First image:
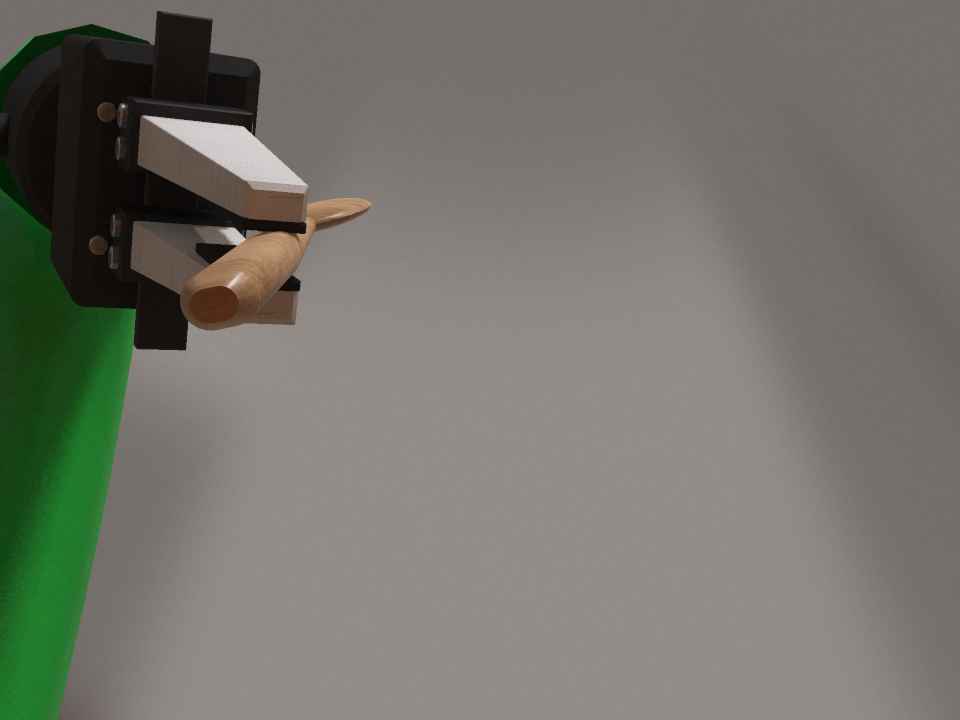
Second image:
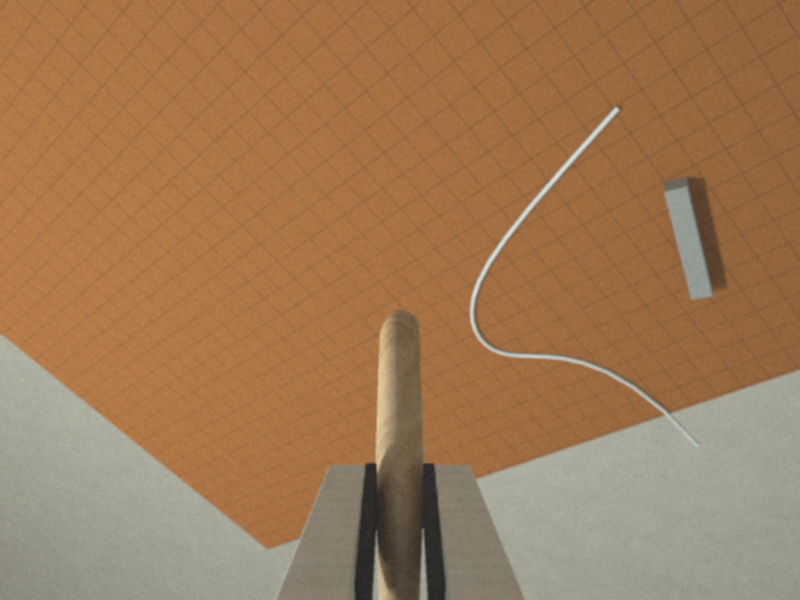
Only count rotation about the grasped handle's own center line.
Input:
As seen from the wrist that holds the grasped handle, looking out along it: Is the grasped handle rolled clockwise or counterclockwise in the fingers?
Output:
clockwise
